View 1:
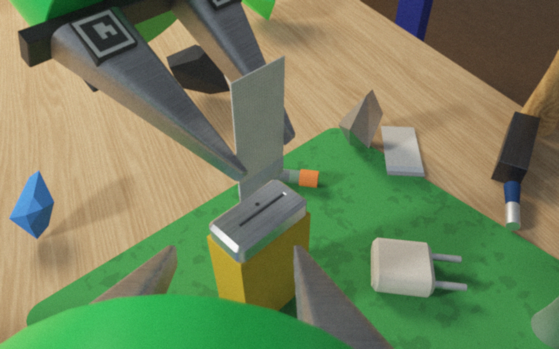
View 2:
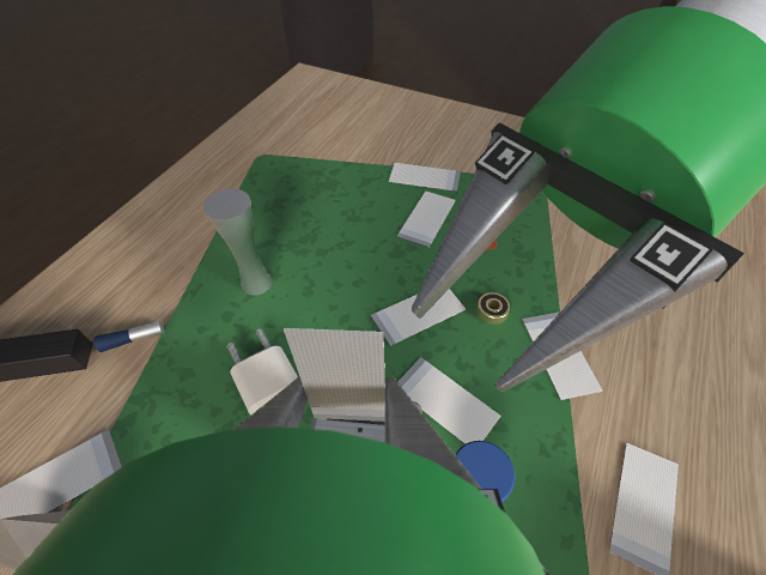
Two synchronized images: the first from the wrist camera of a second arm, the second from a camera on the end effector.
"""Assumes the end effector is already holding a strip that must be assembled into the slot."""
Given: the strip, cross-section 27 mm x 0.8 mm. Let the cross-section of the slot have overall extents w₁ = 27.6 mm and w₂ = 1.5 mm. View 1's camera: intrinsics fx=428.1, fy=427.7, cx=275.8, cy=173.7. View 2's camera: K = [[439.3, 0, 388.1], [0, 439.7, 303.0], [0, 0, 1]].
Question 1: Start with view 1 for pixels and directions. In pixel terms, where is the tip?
(262,186)

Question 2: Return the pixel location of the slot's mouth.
(262,208)

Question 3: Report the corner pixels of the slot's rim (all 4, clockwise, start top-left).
(238,224), (283,192), (285,194), (240,226)

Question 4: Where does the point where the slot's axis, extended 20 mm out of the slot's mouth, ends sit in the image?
(260,177)

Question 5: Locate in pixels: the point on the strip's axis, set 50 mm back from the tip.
(259,91)

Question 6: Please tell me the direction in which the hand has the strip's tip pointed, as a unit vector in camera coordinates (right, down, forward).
[0.00, 0.72, 0.69]

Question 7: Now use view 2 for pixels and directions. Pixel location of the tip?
(350,418)

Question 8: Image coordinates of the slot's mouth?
(361,420)

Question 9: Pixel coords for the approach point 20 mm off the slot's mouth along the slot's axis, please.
(359,399)

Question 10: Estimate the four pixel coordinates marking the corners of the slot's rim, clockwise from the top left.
(327,415), (396,422), (395,425), (326,419)

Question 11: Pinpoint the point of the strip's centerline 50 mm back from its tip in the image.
(336,348)

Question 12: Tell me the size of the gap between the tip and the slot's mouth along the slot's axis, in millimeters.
9.9 mm

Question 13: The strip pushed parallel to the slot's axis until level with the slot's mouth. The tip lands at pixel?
(351,428)

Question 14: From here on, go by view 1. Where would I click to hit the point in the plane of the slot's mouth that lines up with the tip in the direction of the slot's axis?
(263,201)

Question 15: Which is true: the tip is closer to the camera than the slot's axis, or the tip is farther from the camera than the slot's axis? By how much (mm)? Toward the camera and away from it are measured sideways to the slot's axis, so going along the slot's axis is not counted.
Farther, 4.8 mm

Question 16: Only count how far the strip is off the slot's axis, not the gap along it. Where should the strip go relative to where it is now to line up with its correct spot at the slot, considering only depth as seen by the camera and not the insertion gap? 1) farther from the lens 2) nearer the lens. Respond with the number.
2

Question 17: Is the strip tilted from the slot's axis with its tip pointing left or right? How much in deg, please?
Left, 1°

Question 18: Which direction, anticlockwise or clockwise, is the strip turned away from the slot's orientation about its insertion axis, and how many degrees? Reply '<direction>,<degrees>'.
anticlockwise,2

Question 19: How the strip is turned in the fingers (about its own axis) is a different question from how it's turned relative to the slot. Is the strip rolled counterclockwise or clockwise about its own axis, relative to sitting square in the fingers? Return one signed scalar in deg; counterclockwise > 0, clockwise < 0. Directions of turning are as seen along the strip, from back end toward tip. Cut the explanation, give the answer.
-3

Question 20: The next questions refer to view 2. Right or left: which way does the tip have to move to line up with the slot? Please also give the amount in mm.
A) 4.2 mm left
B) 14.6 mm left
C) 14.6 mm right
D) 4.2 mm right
D

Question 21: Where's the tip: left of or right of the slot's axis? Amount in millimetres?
Left, 4.2 mm
